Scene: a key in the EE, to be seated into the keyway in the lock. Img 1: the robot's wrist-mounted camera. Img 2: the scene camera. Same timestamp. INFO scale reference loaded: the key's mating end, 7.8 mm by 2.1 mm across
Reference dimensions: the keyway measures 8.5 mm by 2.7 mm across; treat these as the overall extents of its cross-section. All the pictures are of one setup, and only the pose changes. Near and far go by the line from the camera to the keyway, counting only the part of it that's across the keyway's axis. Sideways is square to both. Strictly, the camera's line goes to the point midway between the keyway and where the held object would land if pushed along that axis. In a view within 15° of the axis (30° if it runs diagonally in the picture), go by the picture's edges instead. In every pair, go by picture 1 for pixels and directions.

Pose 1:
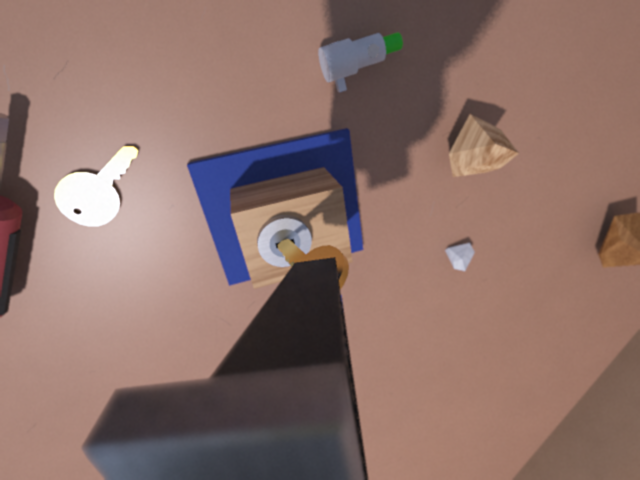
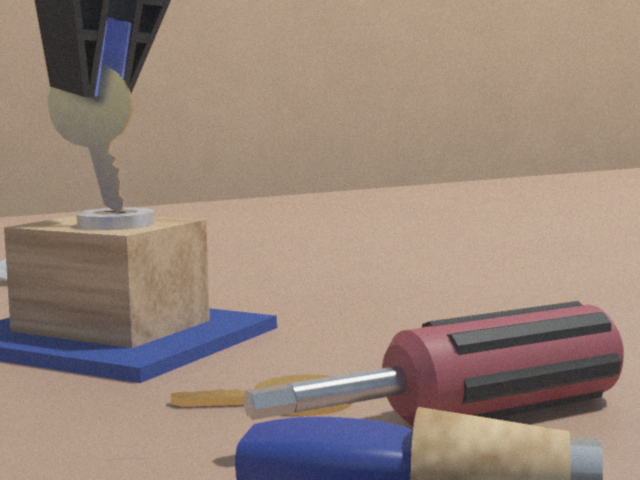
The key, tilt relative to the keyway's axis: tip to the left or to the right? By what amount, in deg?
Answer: 15° left
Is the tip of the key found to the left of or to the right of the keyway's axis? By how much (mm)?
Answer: 1.9 mm left
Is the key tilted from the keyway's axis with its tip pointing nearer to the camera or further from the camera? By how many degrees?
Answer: 1° further
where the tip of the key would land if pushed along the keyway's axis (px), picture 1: [280, 244]
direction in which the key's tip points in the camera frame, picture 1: [-0.46, -0.33, 0.82]

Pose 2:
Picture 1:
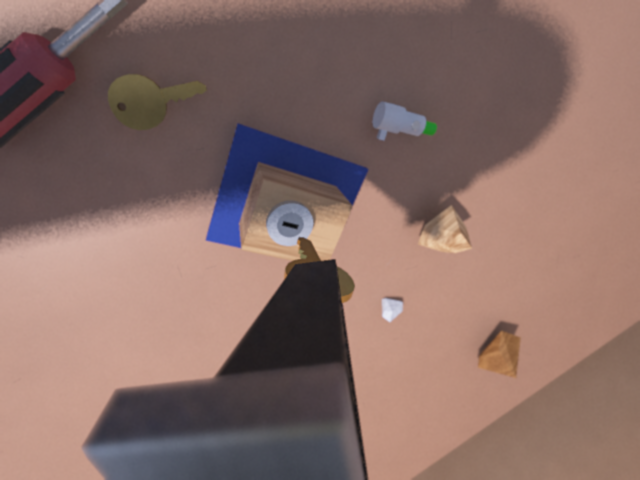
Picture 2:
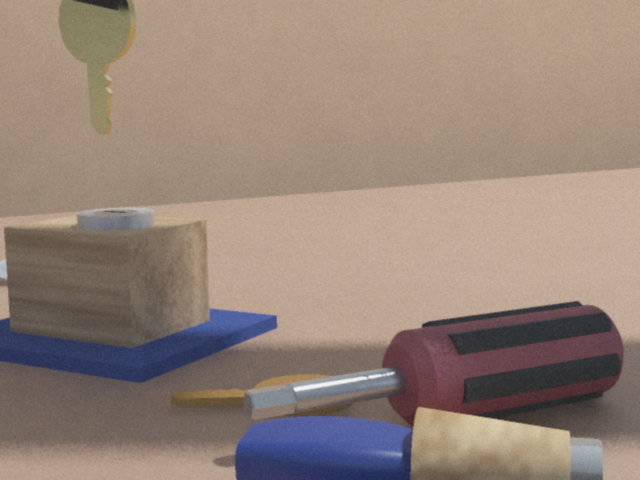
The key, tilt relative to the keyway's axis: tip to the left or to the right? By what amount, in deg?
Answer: 1° left
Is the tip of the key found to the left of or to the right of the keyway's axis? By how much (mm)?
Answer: 2.1 mm right
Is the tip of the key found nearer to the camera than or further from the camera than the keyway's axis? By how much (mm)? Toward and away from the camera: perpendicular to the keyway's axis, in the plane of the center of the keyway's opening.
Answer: 3.9 mm nearer
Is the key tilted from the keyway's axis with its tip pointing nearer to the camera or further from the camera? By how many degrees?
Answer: 0°
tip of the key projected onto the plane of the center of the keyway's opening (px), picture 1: [291, 217]
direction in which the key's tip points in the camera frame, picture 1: [-0.24, -0.44, 0.86]

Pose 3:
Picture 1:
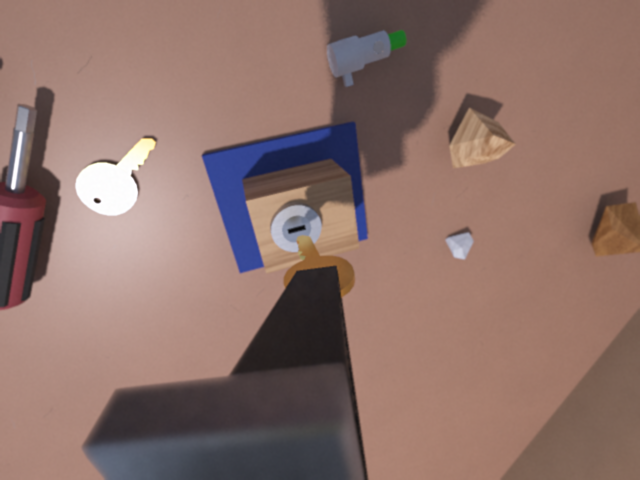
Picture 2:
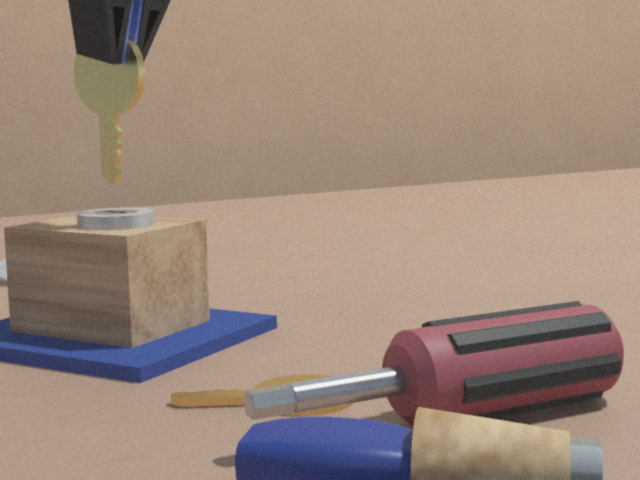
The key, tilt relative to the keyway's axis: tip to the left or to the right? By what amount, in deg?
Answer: 0°
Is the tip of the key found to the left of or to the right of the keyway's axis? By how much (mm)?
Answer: 0.0 mm
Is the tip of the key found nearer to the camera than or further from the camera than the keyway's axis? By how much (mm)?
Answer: 0.0 mm
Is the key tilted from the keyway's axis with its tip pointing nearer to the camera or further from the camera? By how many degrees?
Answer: 0°
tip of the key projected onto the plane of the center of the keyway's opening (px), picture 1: [296, 229]
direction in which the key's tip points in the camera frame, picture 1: [-0.24, -0.44, 0.86]

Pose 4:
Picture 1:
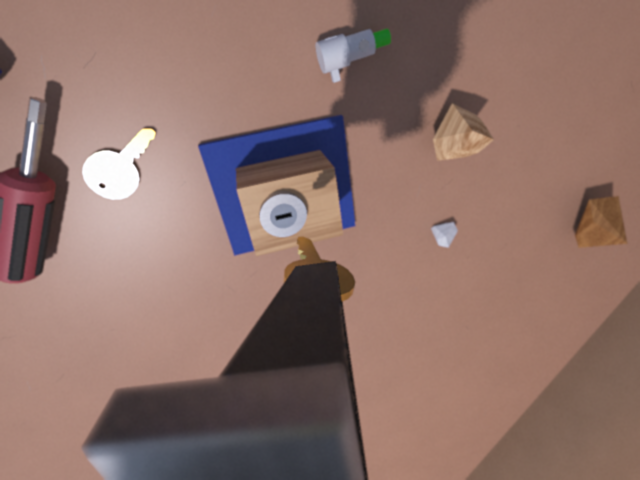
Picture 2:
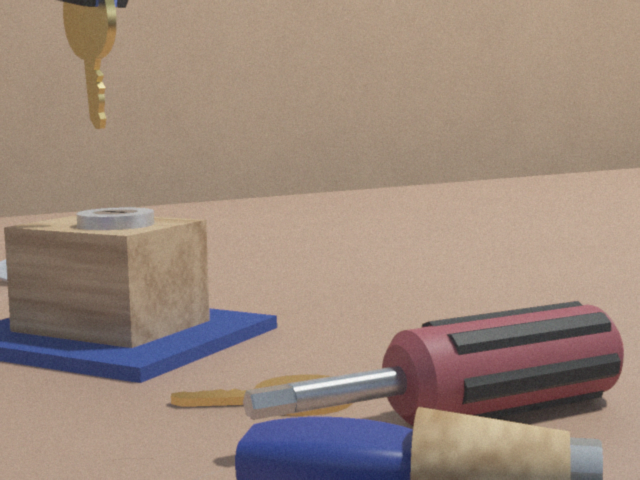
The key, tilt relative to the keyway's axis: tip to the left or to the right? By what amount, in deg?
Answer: 2° left
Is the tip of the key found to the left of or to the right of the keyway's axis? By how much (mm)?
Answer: 4.3 mm right
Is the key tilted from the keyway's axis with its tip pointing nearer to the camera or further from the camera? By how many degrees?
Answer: 2° further
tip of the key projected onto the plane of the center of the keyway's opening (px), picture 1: [292, 214]
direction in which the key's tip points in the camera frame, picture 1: [-0.24, -0.44, 0.86]
